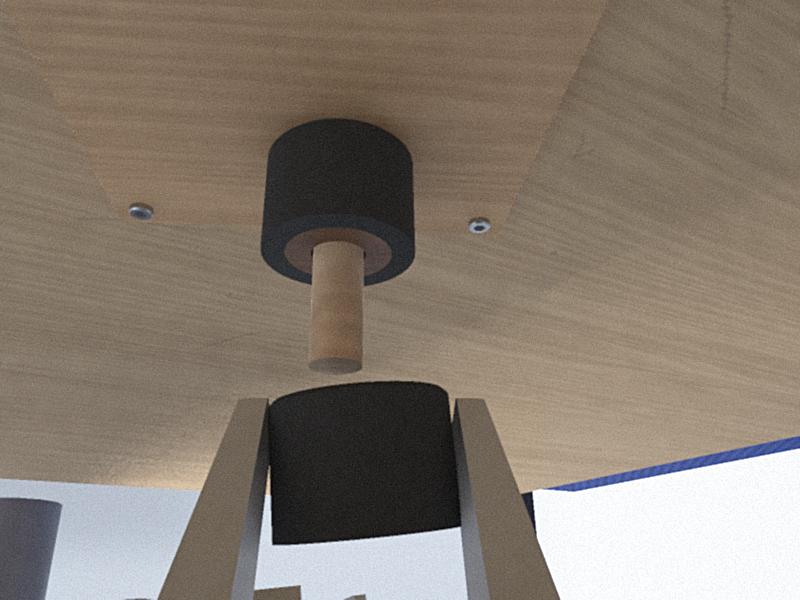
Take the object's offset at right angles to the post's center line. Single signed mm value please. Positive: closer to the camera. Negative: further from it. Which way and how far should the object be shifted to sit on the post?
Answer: -5.7

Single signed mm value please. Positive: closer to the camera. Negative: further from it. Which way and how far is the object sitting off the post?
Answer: 5.7

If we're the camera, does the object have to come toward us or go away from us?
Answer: away from us

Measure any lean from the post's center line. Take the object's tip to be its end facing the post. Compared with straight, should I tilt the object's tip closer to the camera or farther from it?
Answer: Farther from the camera.

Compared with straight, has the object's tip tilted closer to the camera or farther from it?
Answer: Closer to the camera.

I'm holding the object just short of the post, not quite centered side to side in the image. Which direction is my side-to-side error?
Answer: Rightward.

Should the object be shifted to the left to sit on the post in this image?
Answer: Yes

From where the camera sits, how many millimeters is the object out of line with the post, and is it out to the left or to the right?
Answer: 3.6 mm, to the right

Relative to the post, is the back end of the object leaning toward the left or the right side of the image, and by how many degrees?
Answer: Toward the right side, 5 degrees

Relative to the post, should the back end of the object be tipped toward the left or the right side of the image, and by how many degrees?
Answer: Toward the left side, 5 degrees

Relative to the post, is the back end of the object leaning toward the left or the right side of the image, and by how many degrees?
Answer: Toward the right side, 5 degrees
